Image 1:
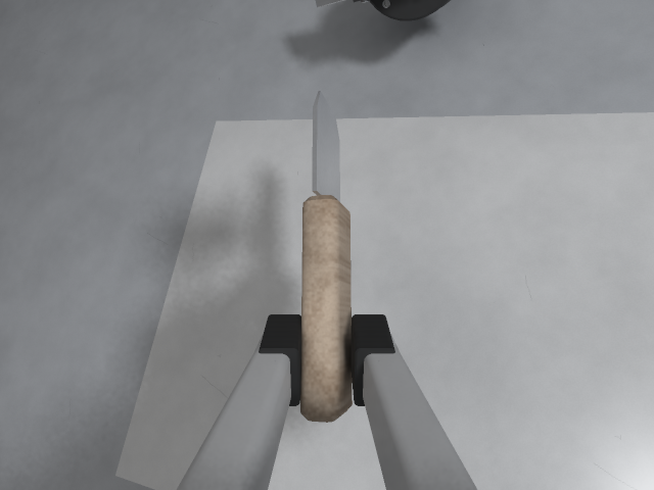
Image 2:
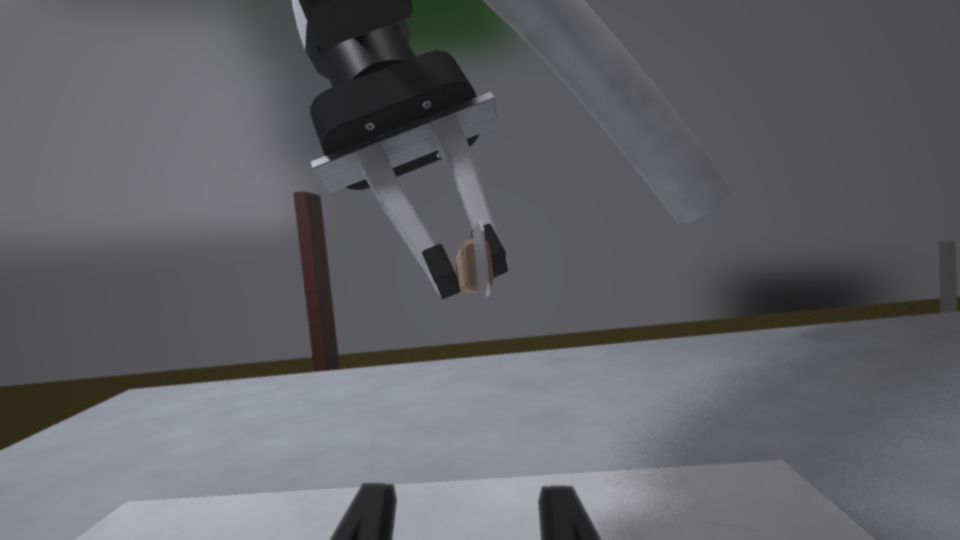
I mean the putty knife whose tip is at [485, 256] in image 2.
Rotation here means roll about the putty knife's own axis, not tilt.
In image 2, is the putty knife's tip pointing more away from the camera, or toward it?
Toward
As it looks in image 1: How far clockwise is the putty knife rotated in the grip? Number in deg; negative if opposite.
-17
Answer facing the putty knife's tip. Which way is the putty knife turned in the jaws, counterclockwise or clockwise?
Clockwise
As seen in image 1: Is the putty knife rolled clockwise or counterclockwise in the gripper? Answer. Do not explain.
Counterclockwise
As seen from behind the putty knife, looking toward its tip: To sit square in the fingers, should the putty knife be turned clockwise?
Yes
